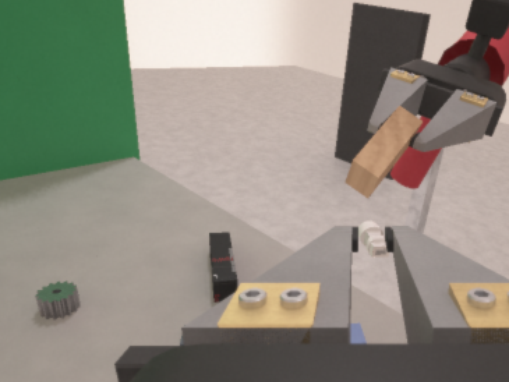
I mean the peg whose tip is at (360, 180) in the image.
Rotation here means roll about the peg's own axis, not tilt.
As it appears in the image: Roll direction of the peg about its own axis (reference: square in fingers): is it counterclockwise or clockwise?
clockwise
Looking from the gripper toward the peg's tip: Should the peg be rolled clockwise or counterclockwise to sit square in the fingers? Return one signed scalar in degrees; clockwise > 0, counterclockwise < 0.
14
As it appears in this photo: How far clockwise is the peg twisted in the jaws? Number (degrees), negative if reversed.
14
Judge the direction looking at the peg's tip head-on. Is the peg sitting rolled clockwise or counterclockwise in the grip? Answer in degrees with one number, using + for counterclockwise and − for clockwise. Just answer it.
-14
